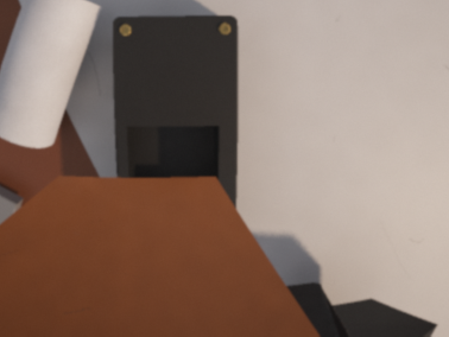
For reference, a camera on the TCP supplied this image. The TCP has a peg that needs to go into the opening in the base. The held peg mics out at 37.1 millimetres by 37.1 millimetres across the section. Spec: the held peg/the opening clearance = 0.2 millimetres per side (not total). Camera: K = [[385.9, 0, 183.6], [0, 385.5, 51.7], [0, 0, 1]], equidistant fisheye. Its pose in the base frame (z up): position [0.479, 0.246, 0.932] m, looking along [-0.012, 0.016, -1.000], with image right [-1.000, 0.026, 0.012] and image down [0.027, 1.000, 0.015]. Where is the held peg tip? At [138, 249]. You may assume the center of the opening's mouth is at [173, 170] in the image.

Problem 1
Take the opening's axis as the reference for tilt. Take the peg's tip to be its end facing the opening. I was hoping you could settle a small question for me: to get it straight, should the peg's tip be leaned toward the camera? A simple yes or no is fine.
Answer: Yes
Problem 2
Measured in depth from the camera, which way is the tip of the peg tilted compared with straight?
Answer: Away from the camera
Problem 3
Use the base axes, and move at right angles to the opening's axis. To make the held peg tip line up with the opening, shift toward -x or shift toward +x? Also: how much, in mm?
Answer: -x, 7.3 mm
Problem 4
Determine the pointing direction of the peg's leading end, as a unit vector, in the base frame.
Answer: [0.05, 0.11, -0.99]
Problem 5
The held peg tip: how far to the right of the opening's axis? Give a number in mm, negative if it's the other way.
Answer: -7.6
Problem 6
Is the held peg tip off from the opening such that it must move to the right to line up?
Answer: Yes
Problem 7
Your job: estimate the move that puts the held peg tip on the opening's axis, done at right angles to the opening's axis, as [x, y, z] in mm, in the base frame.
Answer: [-7.3, 2.2, 0.0]
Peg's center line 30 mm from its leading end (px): [129, 315]
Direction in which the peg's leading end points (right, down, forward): [-0.06, 0.10, 0.99]
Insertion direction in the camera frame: [-0.01, -0.02, 1.00]
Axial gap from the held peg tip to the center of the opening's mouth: 69.6 mm
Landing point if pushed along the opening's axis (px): [155, 165]
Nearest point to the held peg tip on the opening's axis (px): [169, 257]
